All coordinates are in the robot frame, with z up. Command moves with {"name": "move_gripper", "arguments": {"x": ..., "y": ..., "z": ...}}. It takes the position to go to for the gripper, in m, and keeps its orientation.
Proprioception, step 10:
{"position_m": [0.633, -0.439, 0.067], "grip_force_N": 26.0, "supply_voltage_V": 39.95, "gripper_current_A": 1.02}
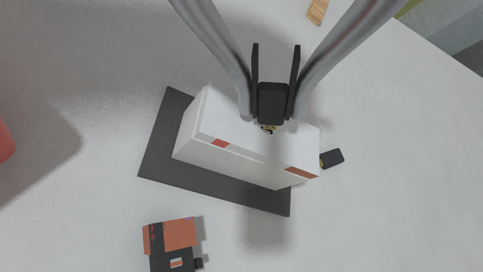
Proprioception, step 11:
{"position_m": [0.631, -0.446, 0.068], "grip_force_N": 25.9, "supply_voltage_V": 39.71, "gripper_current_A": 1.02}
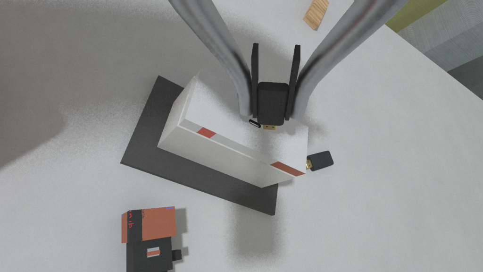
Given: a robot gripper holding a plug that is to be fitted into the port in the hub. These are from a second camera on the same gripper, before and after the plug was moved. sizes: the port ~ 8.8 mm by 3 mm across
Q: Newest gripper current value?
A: 1.02 A

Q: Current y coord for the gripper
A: -0.446

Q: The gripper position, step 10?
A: [0.633, -0.439, 0.067]

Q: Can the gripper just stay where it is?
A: {"name": "move_gripper", "arguments": {"x": 0.631, "y": -0.446, "z": 0.068}}
